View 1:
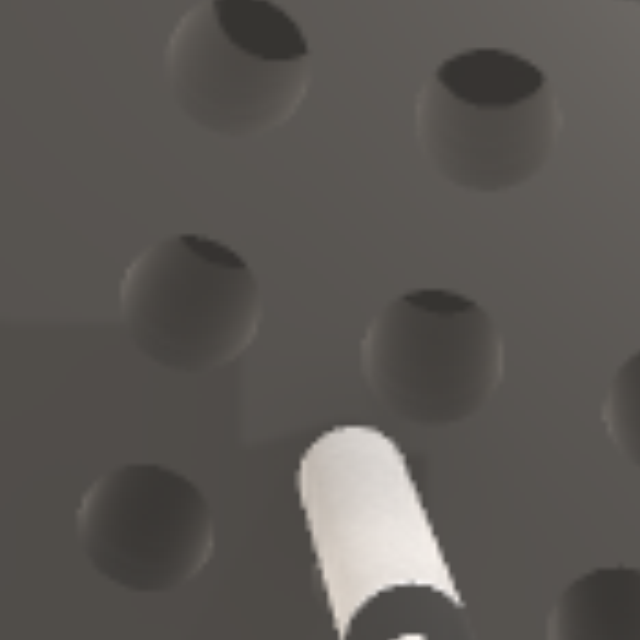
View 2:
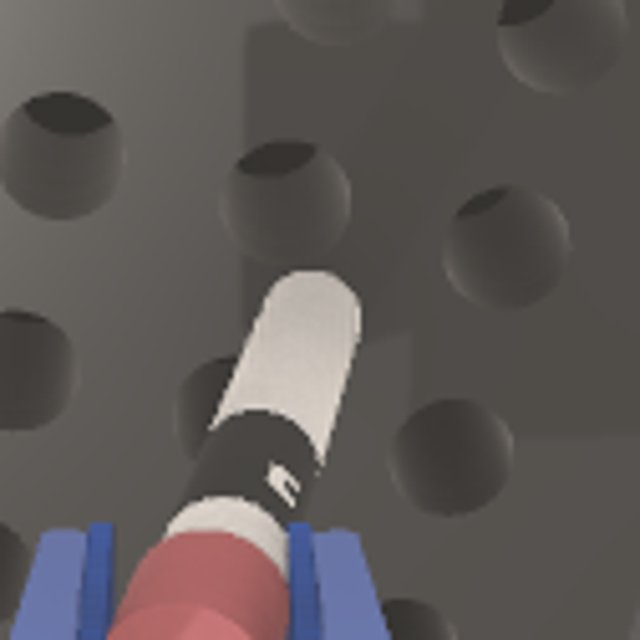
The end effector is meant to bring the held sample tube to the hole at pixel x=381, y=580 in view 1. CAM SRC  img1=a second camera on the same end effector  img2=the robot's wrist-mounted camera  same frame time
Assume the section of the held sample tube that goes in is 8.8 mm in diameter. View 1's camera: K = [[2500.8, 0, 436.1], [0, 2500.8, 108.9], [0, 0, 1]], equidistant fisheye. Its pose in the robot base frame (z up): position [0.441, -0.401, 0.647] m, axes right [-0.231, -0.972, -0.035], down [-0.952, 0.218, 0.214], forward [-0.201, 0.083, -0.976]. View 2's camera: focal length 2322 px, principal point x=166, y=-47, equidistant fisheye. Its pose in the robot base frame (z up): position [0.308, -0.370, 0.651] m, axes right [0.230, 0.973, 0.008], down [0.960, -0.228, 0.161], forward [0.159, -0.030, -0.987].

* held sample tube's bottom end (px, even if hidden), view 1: x=350, y=473
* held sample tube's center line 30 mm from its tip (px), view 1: x=398, y=616
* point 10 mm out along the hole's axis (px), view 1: x=374, y=629
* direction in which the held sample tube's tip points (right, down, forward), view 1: [-0.15, -0.20, 0.97]
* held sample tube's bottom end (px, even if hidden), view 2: x=312, y=314
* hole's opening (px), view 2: x=286, y=204
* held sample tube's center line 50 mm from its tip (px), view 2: x=229, y=549
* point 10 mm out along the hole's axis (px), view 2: x=293, y=236
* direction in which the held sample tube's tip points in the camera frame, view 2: [0.17, -0.17, 0.97]
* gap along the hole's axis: 0.9 mm
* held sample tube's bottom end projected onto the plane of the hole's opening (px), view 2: x=312, y=311
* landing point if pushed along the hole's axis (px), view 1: x=351, y=470
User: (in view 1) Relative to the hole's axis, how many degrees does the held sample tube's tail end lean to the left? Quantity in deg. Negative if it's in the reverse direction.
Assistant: -10.1
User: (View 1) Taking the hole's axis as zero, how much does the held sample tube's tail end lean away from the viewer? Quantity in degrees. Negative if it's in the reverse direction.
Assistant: -2.5
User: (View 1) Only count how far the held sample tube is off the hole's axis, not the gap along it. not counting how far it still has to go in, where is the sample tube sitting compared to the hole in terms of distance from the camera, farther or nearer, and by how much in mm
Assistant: nearer, 9.3 mm
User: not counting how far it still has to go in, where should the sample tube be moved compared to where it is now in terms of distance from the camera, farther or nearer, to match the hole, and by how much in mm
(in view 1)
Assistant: farther, 9.3 mm
